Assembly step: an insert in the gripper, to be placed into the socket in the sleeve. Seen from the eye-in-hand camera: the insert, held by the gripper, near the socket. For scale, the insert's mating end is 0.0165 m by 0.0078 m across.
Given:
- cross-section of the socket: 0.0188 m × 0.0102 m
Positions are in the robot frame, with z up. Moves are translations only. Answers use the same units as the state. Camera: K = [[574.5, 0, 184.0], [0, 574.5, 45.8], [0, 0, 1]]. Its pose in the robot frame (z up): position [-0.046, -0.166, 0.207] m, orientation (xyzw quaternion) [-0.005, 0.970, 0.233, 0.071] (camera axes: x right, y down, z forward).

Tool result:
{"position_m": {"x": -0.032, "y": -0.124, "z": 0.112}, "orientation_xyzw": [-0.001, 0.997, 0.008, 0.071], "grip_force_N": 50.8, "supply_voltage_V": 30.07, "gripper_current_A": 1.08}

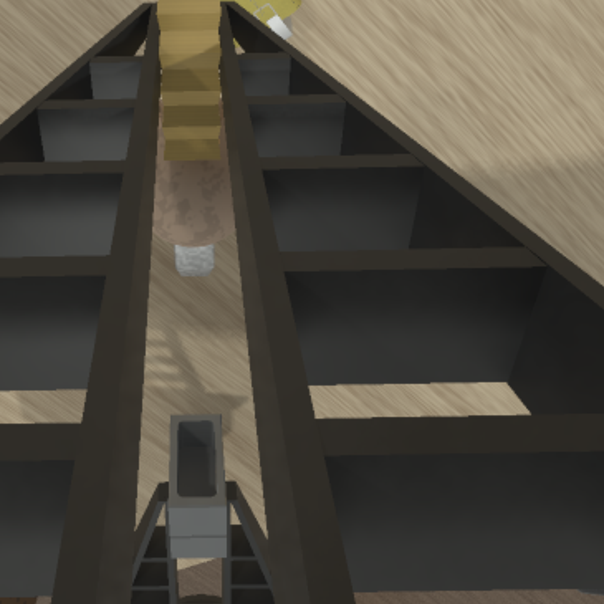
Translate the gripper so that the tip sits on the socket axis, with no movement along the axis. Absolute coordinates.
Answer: {"x": -0.031, "y": -0.124, "z": 0.112}
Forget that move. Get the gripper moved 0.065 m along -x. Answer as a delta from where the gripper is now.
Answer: {"x": -0.065, "y": 0.000, "z": 0.000}
